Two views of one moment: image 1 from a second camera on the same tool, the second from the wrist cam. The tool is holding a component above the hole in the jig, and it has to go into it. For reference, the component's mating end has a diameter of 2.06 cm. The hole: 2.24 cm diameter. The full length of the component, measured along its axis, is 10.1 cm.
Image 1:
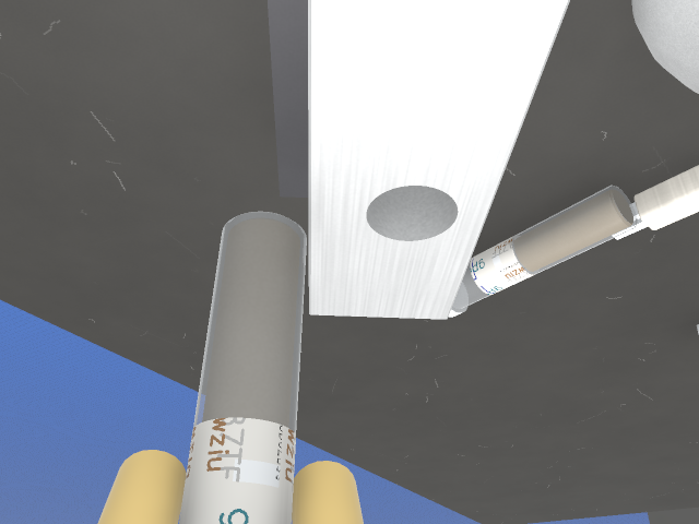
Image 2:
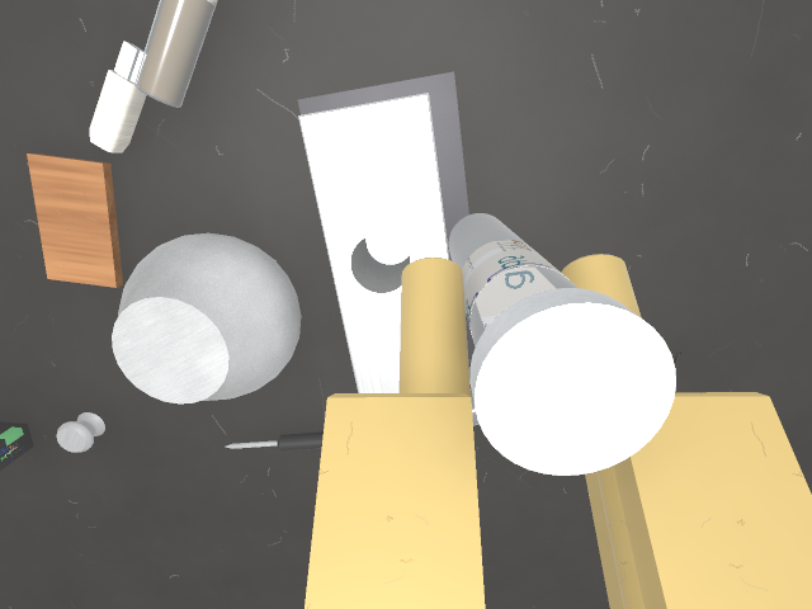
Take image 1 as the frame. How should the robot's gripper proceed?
Move the component 36 mm right and 3 mm to the near side. Then slide it straight in.
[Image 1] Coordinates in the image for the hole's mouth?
[411, 214]
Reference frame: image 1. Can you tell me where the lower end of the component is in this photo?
[265, 234]
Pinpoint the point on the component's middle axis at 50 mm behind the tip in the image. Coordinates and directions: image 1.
[244, 436]
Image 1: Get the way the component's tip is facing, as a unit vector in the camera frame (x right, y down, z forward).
[0.02, -0.84, 0.55]
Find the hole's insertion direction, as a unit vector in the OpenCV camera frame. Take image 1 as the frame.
[0.02, -0.84, 0.55]
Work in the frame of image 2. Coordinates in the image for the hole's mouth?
[380, 264]
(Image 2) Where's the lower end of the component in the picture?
[478, 242]
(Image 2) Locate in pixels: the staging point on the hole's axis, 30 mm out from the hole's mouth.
[370, 288]
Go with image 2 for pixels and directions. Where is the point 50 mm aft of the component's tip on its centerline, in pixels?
[503, 282]
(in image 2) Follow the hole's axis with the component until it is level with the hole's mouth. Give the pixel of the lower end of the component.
[476, 240]
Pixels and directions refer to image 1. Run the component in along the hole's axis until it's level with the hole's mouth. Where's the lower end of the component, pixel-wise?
[266, 218]
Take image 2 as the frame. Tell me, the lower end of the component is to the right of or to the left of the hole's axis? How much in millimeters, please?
Right, 35 mm
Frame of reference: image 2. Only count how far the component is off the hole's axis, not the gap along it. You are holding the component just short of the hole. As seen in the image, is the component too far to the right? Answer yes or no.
Yes
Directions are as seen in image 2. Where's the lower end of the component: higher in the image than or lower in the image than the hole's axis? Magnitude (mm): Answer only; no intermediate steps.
Higher, 9 mm
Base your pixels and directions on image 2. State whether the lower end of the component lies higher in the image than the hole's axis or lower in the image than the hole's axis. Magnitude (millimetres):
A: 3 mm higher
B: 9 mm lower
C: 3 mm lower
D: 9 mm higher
D
